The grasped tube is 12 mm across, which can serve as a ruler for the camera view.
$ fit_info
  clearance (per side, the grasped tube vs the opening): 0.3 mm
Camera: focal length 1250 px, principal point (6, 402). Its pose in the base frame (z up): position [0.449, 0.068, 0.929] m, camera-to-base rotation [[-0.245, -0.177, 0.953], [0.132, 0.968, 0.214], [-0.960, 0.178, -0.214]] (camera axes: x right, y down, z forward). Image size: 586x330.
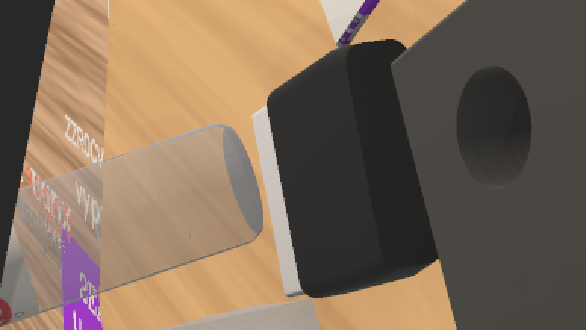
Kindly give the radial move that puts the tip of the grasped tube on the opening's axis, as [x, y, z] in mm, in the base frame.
[1.9, -1.3, 0.0]

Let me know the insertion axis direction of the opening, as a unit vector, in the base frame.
[0.00, 0.00, -1.00]

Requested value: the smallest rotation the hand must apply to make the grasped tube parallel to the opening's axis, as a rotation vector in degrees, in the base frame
[11, -10, 0]

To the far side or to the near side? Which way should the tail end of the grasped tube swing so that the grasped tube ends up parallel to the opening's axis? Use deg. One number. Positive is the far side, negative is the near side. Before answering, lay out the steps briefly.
If it were straight, the grasped tube would be seen about 66° from end-on
It's seen about 77° from end-on
Its tail end leans 77 - 66 = 11° to the far side, so its tip points to the near side
Answer: -11

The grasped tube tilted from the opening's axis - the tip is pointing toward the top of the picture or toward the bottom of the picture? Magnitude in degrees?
10° up

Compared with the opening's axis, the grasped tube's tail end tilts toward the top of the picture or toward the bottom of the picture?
Down

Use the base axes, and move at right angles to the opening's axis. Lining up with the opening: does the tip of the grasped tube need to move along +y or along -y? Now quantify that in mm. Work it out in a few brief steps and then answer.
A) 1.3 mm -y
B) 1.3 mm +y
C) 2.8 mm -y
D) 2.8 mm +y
Move toward the bottom of the picture ≈ -1.4 mm, along [-0.07, 1.00, 0.00]
Move to the far side ≈ 1.8 mm, along [1.00, 0.07, 0.00]
y: -1.4 × 1.0 + 1.8 × 0.07 = -1.3 mm
Answer: A

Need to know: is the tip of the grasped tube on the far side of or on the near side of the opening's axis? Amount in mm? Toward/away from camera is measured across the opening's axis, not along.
1.8 mm to the near side

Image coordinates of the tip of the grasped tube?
(242, 180)

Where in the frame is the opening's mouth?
(492, 128)

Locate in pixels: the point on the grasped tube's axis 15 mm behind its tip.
(95, 229)

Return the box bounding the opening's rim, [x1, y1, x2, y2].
[456, 65, 531, 189]

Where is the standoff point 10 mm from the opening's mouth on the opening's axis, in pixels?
(405, 141)

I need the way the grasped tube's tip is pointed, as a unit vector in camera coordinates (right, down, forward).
[0.95, -0.32, 0.00]

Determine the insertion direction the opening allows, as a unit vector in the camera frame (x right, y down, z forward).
[0.96, -0.18, 0.21]

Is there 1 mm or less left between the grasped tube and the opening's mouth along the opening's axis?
No

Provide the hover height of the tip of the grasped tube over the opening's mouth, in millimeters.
28.9

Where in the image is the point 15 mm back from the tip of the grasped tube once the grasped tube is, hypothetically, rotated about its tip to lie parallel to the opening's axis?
(95, 202)
